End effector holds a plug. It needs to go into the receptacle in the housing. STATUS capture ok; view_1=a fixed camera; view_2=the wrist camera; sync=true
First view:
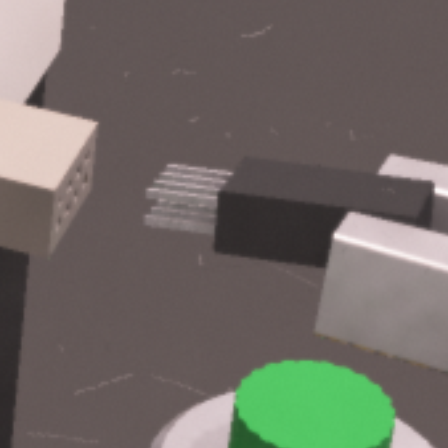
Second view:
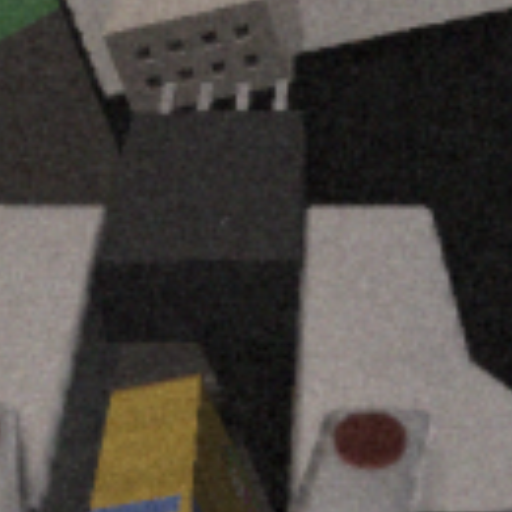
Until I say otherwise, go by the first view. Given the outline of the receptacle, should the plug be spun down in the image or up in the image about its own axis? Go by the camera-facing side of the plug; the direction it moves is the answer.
Down
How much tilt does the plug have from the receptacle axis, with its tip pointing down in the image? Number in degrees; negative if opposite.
6.0
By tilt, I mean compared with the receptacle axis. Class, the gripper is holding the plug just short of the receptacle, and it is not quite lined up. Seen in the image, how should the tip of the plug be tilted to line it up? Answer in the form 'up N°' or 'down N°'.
up 6.0°
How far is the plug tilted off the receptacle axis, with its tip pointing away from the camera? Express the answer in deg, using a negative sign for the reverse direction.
0.8
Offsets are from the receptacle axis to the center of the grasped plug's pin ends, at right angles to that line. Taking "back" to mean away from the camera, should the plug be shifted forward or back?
forward
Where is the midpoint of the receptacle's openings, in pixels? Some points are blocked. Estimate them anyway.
(73, 189)
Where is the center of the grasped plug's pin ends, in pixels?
(156, 194)
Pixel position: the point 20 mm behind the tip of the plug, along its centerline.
(315, 215)
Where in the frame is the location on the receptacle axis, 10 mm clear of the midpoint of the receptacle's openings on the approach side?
(150, 209)
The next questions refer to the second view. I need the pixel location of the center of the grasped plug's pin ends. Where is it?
(227, 103)
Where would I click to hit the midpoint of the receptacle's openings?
(197, 58)
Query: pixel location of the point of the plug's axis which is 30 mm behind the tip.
(203, 279)
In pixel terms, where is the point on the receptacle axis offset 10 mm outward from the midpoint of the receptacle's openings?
(187, 112)
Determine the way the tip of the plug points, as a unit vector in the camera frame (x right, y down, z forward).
[-0.02, -0.46, 0.89]
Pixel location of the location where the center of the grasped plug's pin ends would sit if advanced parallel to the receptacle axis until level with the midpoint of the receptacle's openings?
(234, 52)
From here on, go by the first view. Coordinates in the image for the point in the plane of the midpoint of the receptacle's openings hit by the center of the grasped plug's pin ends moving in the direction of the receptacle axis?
(82, 175)
